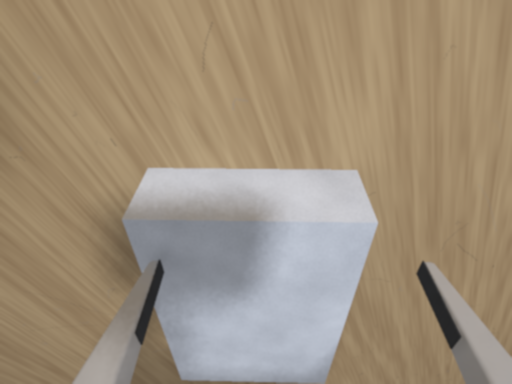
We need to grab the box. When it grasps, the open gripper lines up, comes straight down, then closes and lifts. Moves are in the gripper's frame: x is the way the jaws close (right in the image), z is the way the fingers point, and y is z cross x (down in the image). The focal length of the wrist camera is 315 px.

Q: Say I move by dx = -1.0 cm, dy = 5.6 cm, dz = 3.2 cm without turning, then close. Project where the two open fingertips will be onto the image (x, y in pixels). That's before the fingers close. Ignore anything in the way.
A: (178, 281) and (353, 282)

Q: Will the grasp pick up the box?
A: No

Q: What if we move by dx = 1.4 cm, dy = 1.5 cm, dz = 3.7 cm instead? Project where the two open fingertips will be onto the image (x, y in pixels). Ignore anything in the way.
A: (211, 228) and (411, 228)

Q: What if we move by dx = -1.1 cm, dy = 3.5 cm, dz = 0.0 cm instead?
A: (155, 310) and (374, 312)

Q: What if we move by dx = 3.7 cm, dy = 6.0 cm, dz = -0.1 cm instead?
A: (253, 338) and (457, 341)
